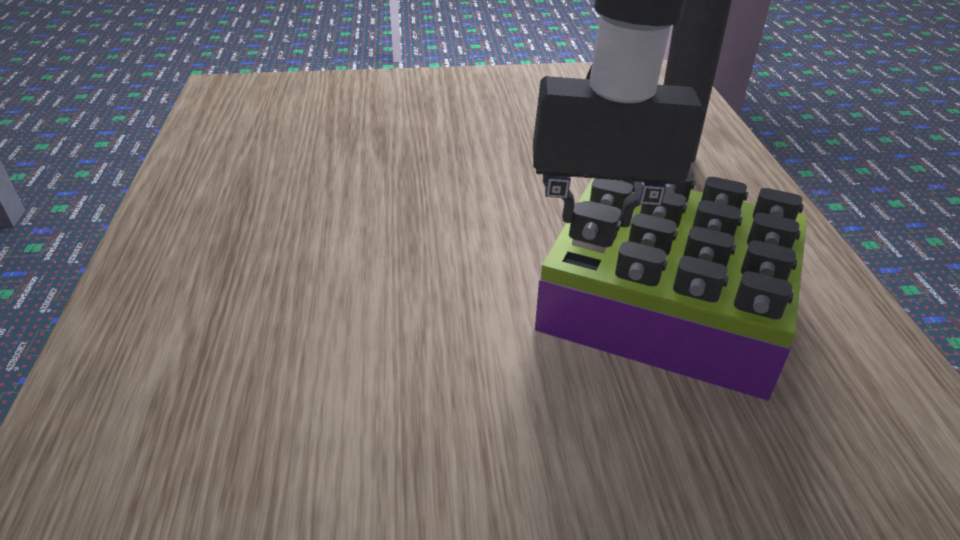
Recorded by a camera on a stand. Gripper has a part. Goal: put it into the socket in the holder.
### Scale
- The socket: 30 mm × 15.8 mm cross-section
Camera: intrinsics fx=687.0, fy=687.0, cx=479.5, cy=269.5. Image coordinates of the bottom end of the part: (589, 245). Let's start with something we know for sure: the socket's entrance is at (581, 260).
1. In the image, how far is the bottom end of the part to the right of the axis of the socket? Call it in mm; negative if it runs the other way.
5
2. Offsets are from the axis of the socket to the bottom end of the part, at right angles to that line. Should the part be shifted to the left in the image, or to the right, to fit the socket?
It should be shifted to the left.
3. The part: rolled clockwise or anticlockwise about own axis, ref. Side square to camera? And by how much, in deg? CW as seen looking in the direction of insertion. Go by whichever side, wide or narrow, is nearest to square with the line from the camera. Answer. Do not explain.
Clockwise, 7.2°
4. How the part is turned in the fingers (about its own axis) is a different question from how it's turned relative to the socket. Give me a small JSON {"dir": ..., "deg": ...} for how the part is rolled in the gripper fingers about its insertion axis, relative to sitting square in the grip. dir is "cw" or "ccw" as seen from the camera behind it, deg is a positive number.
{"dir": "cw", "deg": 18.1}
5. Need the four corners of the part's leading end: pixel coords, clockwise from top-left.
(576, 237), (606, 245), (603, 253), (572, 245)
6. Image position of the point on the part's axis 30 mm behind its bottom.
(595, 214)
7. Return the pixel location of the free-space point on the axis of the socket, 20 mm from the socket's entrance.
(584, 241)
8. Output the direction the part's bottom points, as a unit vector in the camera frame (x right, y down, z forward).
[-0.06, 0.78, 0.62]
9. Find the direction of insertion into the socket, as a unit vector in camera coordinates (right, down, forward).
[-0.01, 0.77, 0.63]
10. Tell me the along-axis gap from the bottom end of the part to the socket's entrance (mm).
20 mm
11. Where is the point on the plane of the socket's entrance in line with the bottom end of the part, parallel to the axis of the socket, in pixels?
(587, 264)
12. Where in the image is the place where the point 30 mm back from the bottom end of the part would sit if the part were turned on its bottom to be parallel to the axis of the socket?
(593, 214)
